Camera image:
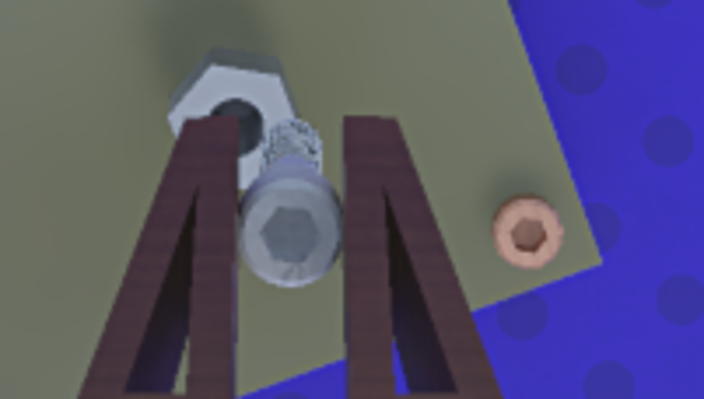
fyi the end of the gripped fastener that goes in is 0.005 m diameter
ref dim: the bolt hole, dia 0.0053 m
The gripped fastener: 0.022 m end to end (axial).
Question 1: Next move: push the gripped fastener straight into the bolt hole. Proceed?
No. Move the gripped fastener 4.7 mm left and 1.7 mm farther from the camera. Then guide it straight in.
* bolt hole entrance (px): [235, 128]
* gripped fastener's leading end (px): [291, 148]
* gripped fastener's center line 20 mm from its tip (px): [290, 227]
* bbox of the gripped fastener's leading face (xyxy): [261, 119, 320, 177]
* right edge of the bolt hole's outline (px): [265, 127]
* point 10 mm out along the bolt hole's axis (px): [234, 162]
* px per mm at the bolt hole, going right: 11.4
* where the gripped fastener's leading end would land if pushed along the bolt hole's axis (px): [288, 107]
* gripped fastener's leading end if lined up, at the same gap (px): [233, 170]
